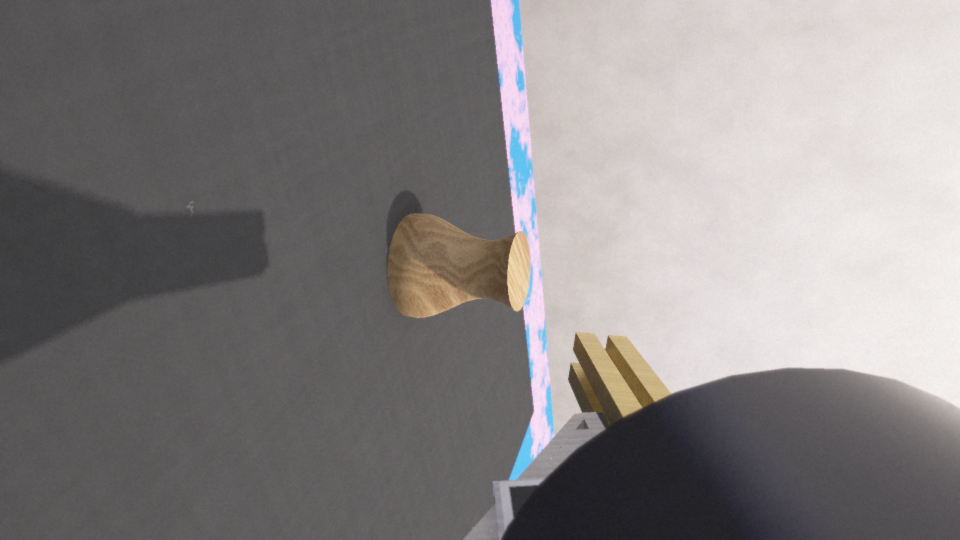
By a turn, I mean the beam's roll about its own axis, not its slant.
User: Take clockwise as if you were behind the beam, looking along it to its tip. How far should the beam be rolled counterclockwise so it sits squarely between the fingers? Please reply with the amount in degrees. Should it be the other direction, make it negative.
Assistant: 9
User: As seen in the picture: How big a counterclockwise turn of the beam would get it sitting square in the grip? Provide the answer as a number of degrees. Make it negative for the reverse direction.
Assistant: 9
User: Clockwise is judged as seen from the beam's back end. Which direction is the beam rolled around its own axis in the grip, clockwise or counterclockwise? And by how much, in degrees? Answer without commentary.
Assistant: clockwise, 9 degrees
